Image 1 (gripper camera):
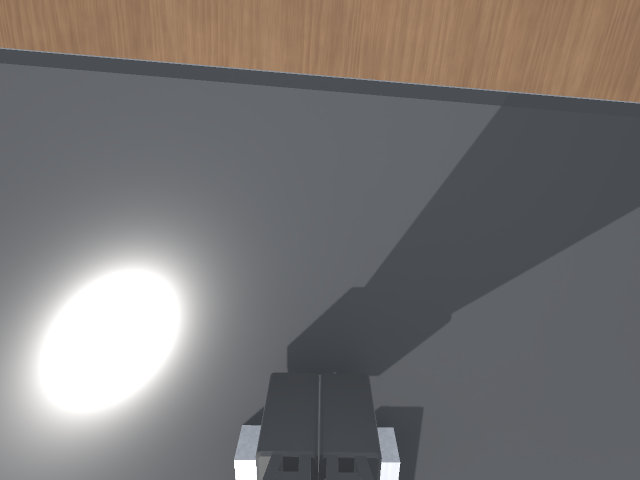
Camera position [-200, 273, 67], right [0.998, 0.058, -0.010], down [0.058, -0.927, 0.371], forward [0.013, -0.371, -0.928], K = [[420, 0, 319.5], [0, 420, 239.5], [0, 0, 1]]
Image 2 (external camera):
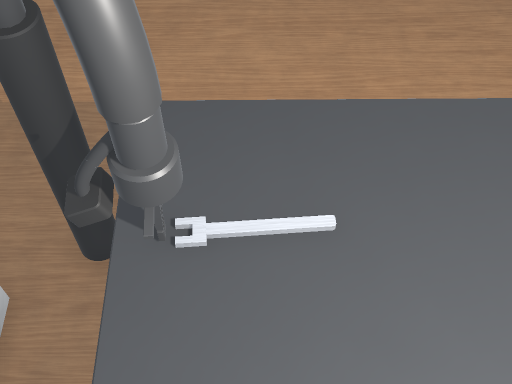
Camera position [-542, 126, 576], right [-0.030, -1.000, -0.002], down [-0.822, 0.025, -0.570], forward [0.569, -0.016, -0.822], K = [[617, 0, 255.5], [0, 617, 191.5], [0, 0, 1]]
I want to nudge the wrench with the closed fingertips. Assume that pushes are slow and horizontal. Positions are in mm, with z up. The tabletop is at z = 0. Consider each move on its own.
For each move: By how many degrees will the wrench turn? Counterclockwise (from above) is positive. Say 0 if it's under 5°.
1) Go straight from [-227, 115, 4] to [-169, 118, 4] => 26
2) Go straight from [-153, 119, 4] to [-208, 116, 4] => -21
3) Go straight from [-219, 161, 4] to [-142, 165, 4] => -39
